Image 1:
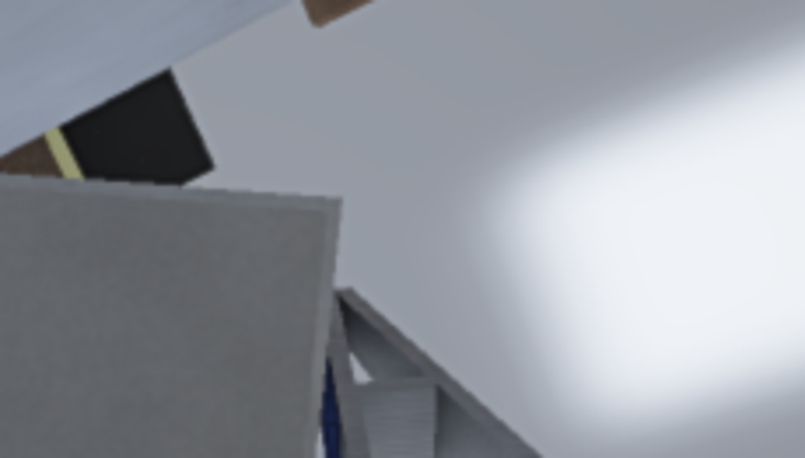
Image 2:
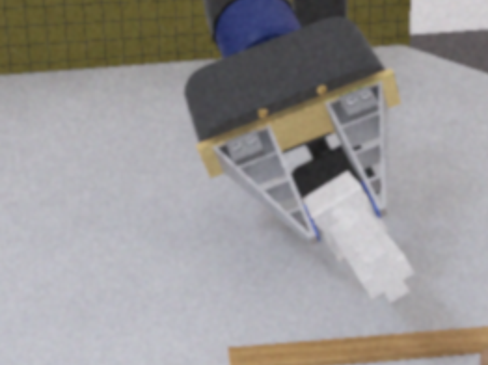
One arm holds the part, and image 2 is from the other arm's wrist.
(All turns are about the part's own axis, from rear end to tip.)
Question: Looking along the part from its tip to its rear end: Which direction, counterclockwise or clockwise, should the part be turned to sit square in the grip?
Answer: Clockwise

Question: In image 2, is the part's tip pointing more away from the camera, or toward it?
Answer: Toward
